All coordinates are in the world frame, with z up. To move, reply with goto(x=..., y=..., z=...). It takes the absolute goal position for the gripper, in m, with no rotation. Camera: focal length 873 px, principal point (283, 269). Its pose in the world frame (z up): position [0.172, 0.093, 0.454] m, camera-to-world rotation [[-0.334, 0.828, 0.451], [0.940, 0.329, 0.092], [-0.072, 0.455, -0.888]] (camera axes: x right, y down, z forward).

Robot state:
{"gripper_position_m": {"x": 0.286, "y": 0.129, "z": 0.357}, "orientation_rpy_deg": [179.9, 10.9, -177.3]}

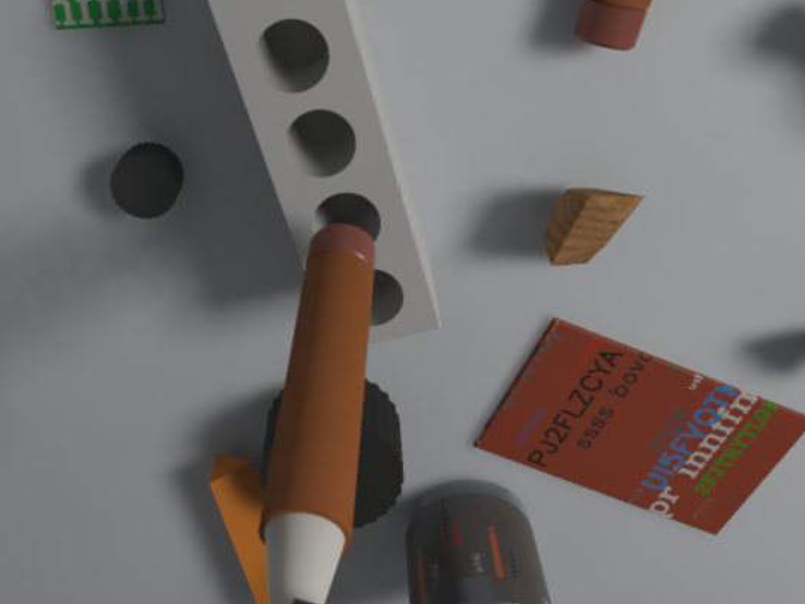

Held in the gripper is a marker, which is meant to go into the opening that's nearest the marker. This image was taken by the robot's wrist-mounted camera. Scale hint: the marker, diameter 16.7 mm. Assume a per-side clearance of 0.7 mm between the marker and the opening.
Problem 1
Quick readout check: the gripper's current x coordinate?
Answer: 0.286

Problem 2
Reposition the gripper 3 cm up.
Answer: goto(x=0.286, y=0.129, z=0.387)

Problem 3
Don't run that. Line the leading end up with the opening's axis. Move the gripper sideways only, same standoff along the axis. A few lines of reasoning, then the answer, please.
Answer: Now at {"x": 0.286, "y": 0.129, "z": 0.357}
Move by {"x": -0.001, "y": 0.000, "z": 0.000}
x: 0.286 - 0.001 = 0.285
y: 0.129 + 0.000 = 0.129
z: 0.357 + 0.000 = 0.357
=> goto(x=0.285, y=0.129, z=0.357)
